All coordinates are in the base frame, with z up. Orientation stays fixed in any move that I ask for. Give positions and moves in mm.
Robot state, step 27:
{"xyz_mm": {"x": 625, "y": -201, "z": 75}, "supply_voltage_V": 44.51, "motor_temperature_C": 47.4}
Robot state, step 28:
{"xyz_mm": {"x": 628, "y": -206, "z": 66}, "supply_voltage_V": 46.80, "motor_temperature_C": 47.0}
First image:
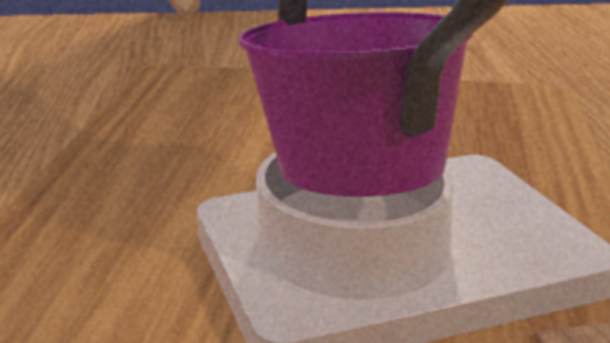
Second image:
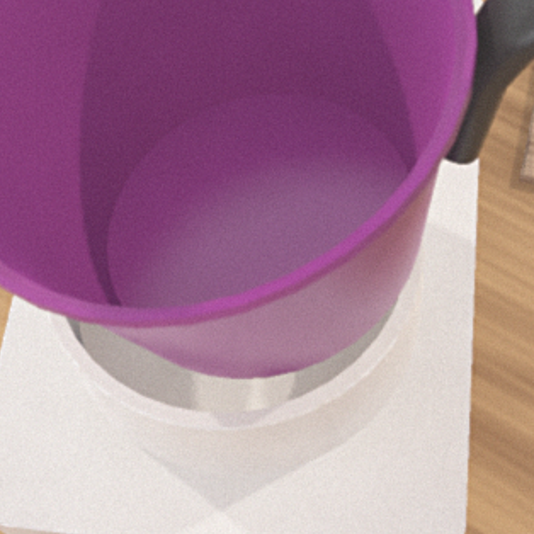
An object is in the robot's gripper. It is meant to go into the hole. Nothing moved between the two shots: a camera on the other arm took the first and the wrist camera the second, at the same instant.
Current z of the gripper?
66 mm
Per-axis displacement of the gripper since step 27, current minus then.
{"x": 3, "y": -5, "z": -9}
